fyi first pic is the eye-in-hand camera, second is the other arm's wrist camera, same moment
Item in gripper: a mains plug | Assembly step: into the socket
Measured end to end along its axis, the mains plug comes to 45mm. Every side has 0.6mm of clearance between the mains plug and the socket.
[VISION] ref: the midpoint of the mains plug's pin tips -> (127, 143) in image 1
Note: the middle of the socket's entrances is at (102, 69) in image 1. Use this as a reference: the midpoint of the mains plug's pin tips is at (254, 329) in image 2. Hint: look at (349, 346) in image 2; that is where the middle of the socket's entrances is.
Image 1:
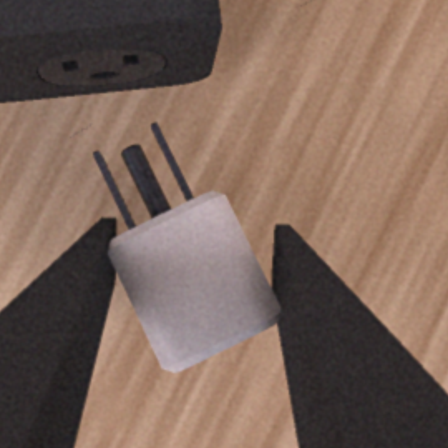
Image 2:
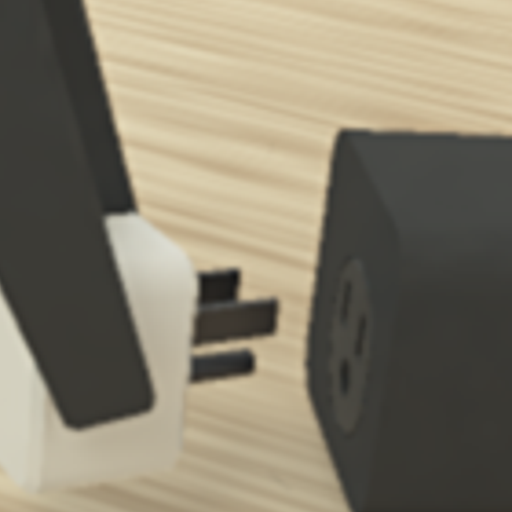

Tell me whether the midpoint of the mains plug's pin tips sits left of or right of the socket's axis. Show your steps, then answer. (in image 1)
Tip at (127, 143), socket at (102, 69)
Gap along the axis ≈ 17.4 mm
Pushed straight in, it lands at (119, 61)
Its miss has a component of 17.5 px right
Scale that way ≈ 4.71 px/mm
Offset = 17.5 / 4.71 = 3.7 mm
Final answer: right

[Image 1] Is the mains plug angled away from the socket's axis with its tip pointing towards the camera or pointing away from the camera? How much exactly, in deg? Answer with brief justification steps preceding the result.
If it were straight, the mains plug would be seen about 81° from end-on
It's seen about 80° from end-on
Its back end leans 81 - 80 = 1° towards the camera, so its tip points away from the camera
Final answer: 1° away

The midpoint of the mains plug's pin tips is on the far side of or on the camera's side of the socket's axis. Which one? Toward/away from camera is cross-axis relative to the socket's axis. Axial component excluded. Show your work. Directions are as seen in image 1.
Image 1: tip at (127, 143), socket at (102, 69)
Image 2: tip at (254, 329), socket at (349, 346)
Let g be the gap along the axis, d the offset away from image 1's camera, and s the offset to the right in image 1
s ≈ 3.7 mm
In image 1 it looks 15.6 mm out along the axis: 0.97 g + 0.25 d = 15.6
In image 2 it looks -2.5 mm across the axis (down is positive): 0.87 d + 0.49 s = -2.5
Solving: g = 17.4 mm, d = -5.0 mm
Final answer: camera's side

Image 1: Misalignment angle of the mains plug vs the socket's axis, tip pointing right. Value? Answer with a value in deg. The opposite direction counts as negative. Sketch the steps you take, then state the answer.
Tip at (127, 143)
30 mm back along its center line: (191, 275)
If it were straight, that would be at (141, 289)
The difference has a component of 50.7 px right
At about 4.92 px/mm, that's 50.7 / 4.92 = 10.3 mm
Its back end leans asin(10.3 / 30) = 20° that way, so its tip points left
Final answer: -20
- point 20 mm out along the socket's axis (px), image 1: (111, 161)
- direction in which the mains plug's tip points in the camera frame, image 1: [-0.43, -0.89, 0.12]
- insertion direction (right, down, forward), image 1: [-0.10, -0.99, 0.11]
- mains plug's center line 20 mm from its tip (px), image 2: (146, 344)
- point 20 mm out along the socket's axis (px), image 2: (232, 344)
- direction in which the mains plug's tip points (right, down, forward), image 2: [0.88, -0.16, 0.44]
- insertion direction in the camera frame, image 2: [0.99, 0.01, 0.16]
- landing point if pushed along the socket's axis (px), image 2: (357, 331)

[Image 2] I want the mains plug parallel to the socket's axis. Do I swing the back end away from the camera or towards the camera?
away

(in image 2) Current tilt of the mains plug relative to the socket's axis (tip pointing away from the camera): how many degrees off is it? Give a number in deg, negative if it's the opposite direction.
18
